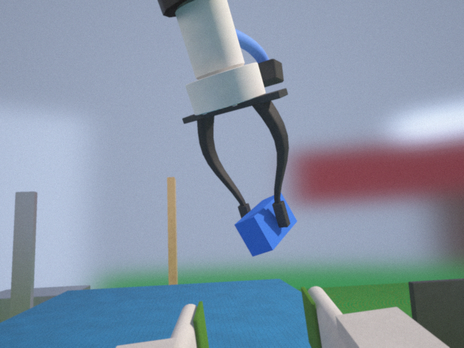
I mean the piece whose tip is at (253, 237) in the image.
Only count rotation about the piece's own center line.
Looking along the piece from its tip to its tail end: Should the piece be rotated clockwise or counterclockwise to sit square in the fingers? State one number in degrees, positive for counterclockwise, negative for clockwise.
-16
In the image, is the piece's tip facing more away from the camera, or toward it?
toward
